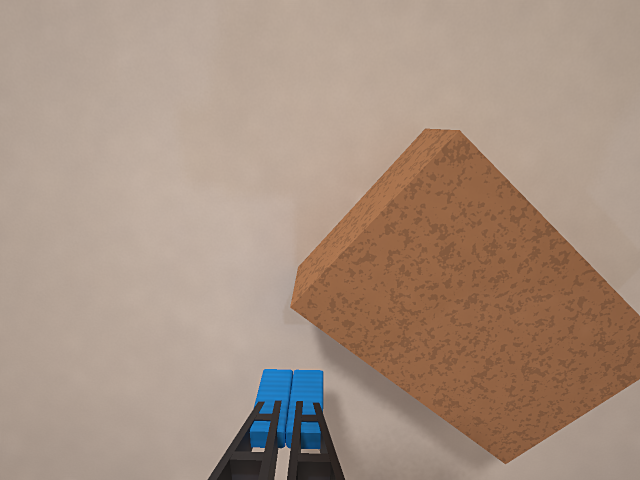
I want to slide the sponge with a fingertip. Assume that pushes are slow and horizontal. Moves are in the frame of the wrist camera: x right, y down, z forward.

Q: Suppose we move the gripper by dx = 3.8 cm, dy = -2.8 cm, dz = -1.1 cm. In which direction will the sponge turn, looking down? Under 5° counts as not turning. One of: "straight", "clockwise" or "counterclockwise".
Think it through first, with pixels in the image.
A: The push goes from (293, 376) to (410, 304).
In the image, it goes mostly right.
The center of mass is at (467, 306). Projected to the push's height, it's at (473, 314).
The push's line passes above the center of mass.
Pushing right, above the center of mass, turns it clockwise.
Answer: clockwise
